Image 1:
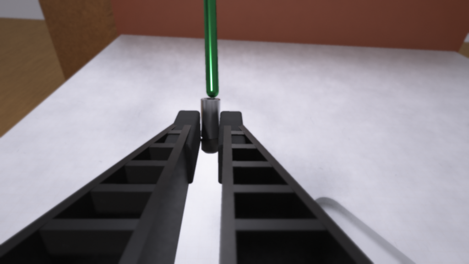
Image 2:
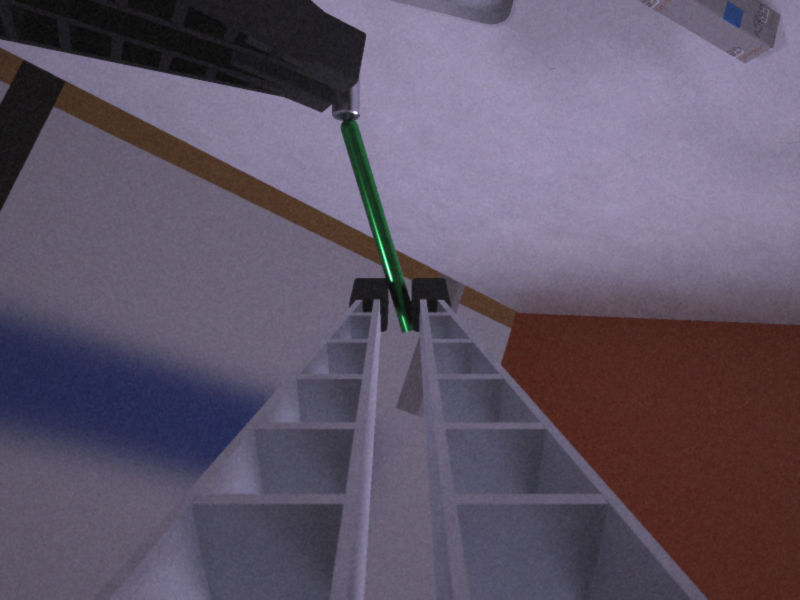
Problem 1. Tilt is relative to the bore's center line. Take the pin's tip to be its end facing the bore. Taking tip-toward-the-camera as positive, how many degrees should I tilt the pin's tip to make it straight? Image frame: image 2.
-5 degrees

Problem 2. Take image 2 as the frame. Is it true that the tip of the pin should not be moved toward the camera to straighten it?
Yes

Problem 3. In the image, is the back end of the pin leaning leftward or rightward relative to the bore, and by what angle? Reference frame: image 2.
Rightward, 17°

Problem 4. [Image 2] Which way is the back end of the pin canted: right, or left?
It's canted right.

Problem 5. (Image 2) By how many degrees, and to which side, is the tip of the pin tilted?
17° to the left

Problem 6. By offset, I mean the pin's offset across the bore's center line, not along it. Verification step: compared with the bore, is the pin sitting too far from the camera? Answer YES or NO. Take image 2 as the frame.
YES
